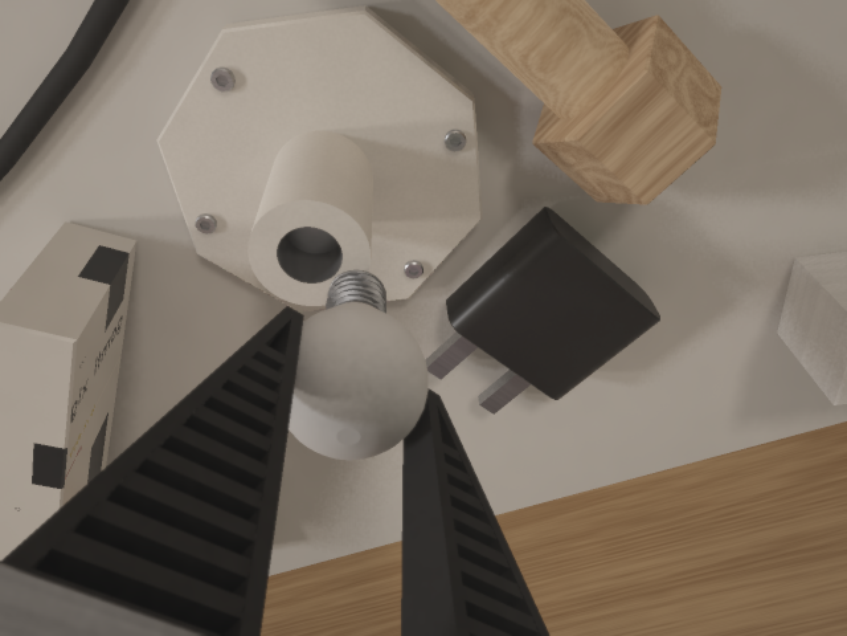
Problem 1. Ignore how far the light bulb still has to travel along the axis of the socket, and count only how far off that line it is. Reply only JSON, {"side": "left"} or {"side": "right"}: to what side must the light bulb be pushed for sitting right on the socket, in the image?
{"side": "left"}

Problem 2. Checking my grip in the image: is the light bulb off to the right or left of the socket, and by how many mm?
Right, 10.2 mm

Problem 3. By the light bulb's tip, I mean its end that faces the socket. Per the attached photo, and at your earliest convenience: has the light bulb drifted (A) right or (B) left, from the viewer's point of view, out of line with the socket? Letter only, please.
A

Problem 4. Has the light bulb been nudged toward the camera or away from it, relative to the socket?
Away from it

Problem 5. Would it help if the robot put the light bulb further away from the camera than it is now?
No
